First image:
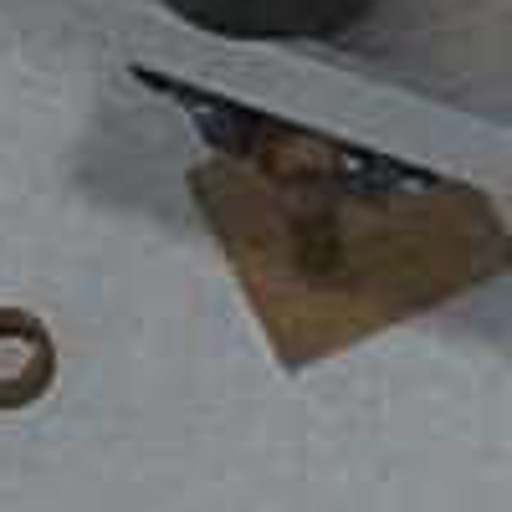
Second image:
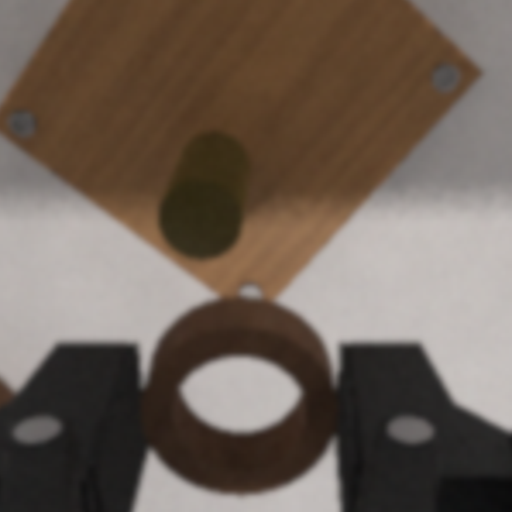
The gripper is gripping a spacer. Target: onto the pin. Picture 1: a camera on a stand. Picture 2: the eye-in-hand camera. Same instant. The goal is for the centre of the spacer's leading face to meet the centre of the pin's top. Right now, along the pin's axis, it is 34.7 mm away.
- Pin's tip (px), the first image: [307, 191]
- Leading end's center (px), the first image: [308, 167]
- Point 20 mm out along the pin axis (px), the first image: [300, 151]
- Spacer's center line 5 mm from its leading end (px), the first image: [307, 156]
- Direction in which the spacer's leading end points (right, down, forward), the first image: [-0.04, 0.44, 0.90]
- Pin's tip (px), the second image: [200, 220]
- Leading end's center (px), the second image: [241, 379]
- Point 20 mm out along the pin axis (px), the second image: [187, 267]
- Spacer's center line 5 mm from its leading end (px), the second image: [240, 397]
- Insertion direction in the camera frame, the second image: [0.00, -0.49, 0.87]
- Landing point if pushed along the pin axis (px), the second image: [251, 278]
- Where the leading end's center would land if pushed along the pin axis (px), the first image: [320, 236]

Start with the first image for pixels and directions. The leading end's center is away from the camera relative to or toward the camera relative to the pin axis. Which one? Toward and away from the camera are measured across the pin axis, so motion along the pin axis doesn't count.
Toward

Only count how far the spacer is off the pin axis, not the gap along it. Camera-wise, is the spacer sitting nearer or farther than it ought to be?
nearer

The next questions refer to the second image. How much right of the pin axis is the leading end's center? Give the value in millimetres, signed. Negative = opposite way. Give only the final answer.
+10.5

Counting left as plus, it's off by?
-10.5 mm

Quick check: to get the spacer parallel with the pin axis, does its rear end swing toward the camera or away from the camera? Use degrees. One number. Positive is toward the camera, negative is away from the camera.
-2
